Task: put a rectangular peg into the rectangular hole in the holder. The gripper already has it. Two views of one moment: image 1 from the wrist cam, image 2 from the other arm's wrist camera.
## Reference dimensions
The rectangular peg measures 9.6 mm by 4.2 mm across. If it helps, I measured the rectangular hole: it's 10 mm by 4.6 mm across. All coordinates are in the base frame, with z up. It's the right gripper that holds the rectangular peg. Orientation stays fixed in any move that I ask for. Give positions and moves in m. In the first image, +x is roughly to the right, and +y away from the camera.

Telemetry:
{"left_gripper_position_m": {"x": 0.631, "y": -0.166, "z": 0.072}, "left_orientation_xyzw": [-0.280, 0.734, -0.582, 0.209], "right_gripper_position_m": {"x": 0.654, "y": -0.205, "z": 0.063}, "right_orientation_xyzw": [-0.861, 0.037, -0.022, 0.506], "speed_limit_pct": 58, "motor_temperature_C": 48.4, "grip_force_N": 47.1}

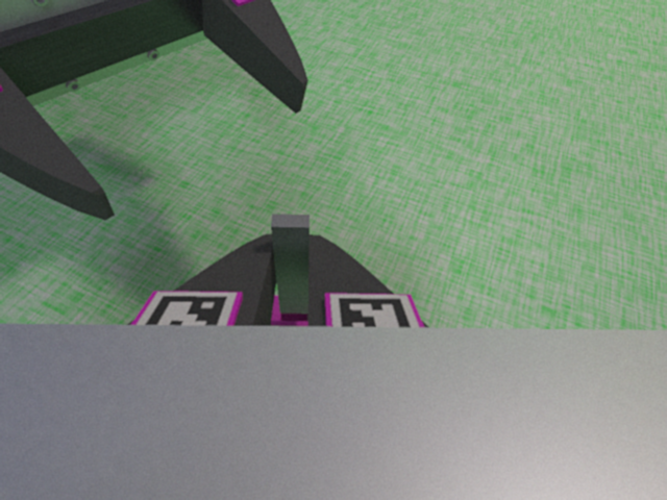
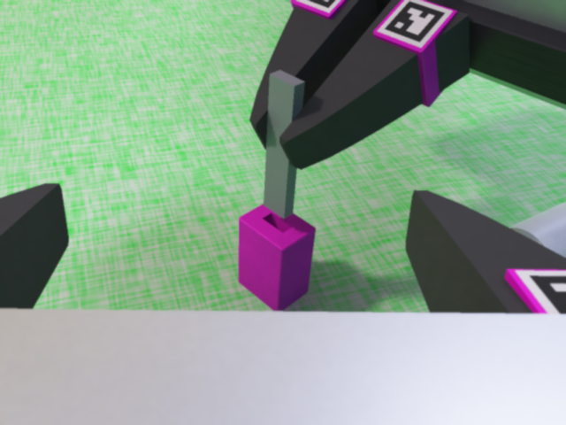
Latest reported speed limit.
58%
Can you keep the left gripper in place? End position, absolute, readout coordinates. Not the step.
{"x": 0.631, "y": -0.166, "z": 0.072}
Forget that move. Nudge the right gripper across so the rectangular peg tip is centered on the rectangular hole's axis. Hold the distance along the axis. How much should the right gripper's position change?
{"x": 0.000, "y": 0.000, "z": 0.000}
